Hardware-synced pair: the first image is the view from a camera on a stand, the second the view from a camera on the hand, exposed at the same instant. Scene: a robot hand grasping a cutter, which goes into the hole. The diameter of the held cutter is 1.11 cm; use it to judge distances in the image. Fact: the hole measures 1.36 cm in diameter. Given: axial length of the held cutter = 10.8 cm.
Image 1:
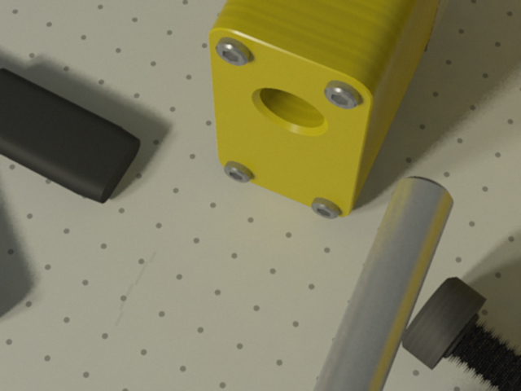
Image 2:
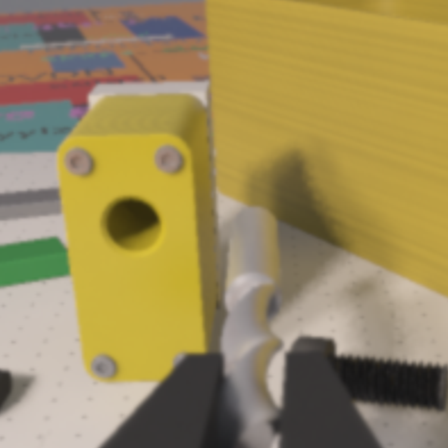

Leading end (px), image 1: [427, 189]
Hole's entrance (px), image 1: [289, 112]
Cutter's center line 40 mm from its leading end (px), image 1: [350, 384]
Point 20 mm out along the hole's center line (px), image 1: [246, 200]
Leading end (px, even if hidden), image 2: [254, 227]
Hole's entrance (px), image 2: [133, 226]
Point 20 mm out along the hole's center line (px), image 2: [120, 255]
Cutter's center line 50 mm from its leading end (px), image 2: [253, 304]
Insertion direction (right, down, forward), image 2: [0.00, -0.45, 0.89]
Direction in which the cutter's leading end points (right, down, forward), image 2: [-0.03, -0.43, 0.90]
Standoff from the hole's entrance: 0.0042 m
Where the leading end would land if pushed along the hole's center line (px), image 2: [255, 222]
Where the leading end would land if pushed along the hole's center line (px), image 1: [435, 170]
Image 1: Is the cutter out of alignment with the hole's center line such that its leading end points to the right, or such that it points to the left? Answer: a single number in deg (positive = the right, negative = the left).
-1
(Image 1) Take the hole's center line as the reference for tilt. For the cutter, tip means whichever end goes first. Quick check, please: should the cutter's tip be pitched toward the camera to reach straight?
Yes
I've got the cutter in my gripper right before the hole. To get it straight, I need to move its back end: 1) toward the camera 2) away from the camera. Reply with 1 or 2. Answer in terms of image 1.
2
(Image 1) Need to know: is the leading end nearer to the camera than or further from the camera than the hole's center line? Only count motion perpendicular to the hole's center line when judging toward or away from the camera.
Nearer
